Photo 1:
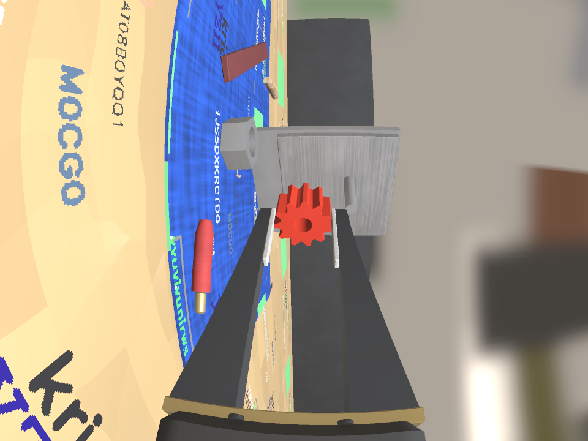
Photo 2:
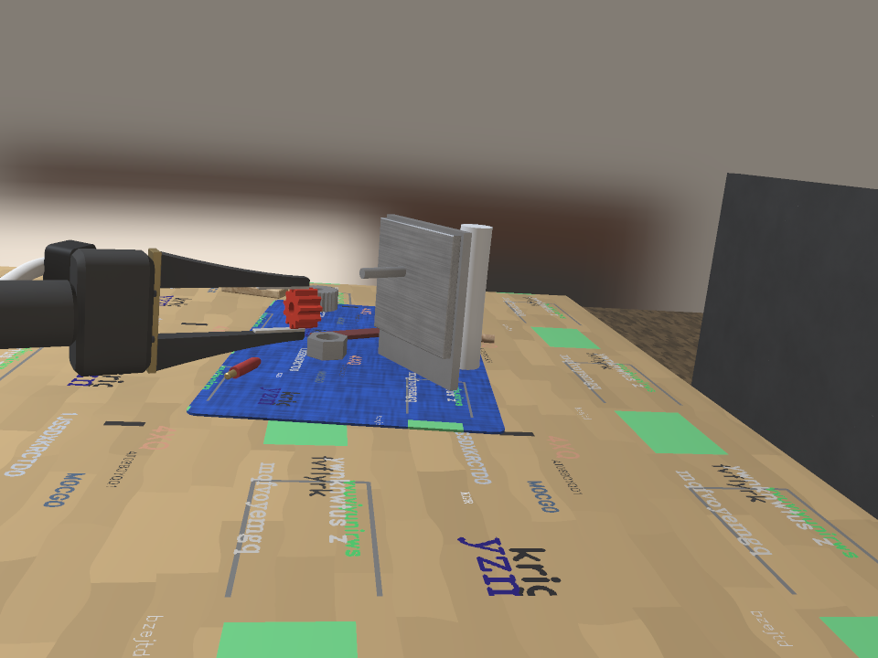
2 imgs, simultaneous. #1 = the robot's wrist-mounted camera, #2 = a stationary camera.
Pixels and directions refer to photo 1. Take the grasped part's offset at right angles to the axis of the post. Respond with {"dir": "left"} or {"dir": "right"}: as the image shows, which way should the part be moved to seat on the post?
{"dir": "right"}

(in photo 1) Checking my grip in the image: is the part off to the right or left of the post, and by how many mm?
Left, 32.5 mm

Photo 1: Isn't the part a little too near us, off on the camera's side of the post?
Yes

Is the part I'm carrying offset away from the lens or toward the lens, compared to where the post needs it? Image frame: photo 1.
It's offset toward the lens.

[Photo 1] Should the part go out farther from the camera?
Yes
